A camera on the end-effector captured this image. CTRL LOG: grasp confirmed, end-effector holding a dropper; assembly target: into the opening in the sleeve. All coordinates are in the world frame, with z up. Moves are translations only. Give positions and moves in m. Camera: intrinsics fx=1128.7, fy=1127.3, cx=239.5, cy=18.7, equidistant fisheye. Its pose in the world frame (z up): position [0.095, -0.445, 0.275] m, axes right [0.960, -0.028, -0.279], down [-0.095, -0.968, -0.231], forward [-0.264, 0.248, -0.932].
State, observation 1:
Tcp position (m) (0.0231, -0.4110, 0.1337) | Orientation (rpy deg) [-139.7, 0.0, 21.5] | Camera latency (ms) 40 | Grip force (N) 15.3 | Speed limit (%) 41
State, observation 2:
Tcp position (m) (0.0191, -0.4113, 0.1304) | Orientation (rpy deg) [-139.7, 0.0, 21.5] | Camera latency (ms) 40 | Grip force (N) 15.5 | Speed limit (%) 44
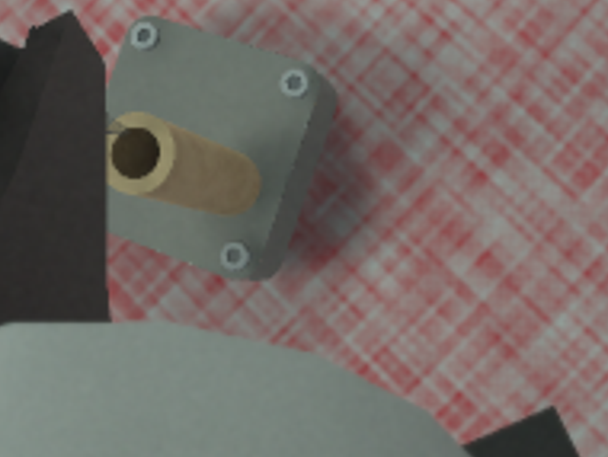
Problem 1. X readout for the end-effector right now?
0.0191 m
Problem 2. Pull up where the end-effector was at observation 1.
(0.0231, -0.4110, 0.1337)
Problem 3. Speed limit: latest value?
44%
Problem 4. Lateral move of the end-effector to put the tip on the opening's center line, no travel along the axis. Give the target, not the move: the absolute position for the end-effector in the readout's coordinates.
(0.0205, -0.4151, 0.1304)
